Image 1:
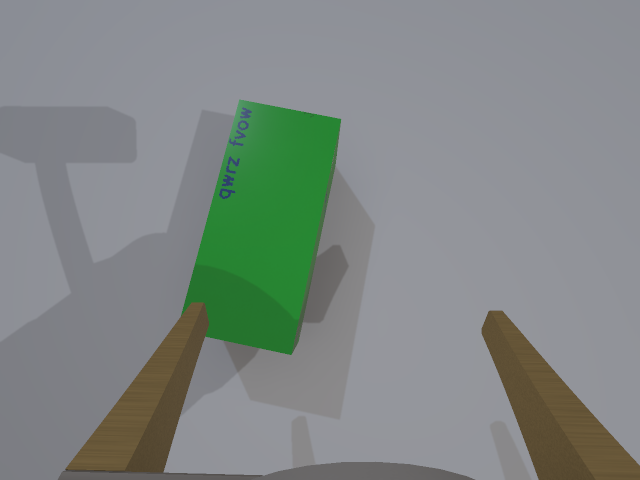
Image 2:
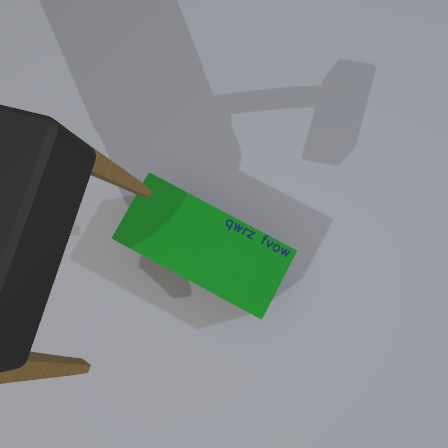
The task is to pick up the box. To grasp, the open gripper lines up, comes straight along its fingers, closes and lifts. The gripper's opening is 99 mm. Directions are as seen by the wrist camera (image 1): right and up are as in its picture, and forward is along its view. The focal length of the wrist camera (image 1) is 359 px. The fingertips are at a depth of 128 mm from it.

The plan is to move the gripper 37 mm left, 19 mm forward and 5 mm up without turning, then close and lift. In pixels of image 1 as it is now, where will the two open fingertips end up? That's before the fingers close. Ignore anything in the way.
(130, 290) and (372, 296)

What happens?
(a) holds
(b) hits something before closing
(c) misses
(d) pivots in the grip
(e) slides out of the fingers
c

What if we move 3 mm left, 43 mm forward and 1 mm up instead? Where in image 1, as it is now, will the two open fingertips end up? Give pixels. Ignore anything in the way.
(230, 291) and (438, 296)
